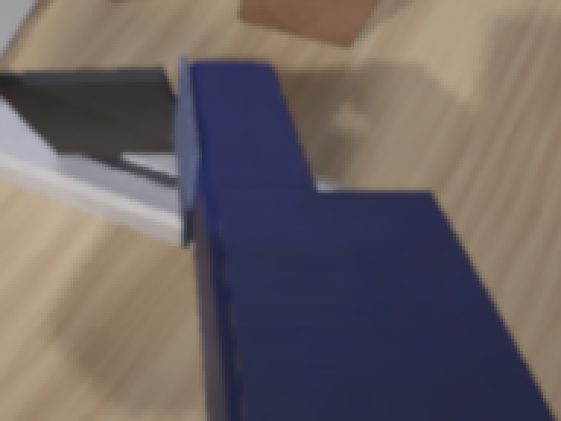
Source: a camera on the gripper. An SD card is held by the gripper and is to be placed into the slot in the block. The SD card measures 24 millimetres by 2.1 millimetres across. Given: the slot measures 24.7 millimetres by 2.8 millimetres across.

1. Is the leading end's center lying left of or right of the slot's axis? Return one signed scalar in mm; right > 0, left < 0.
1

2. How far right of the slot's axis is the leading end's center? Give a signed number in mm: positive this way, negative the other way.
1

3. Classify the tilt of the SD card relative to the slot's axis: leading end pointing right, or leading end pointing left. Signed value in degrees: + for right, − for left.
14.1

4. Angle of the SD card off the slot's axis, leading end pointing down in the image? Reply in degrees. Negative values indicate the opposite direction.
6.3

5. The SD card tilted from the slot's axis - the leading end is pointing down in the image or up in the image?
Down

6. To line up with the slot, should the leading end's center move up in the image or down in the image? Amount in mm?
Up, 3 mm

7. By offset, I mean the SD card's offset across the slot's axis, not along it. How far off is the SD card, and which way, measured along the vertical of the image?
3 mm toward the bottom

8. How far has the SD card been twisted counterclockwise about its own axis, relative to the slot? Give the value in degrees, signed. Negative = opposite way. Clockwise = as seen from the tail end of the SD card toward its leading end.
17.0

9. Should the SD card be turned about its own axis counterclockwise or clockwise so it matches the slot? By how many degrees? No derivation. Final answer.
Clockwise, 17.0 degrees

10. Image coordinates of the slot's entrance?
(117, 162)

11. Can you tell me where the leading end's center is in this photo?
(127, 149)

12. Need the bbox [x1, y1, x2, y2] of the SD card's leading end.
[57, 142, 200, 156]

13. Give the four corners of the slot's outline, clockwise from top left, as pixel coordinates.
(59, 133), (180, 176), (175, 189), (54, 146)

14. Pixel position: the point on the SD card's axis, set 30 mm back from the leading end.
(76, 81)

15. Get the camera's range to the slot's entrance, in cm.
16.8 cm

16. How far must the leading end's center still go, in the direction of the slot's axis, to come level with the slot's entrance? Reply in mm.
Hard to tell when looking along the axis: roughly 12 to 29 mm. A side view would help.

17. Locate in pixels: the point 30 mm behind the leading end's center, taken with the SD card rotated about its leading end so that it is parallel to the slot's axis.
(131, 103)

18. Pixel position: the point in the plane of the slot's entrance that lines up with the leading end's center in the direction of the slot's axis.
(124, 176)
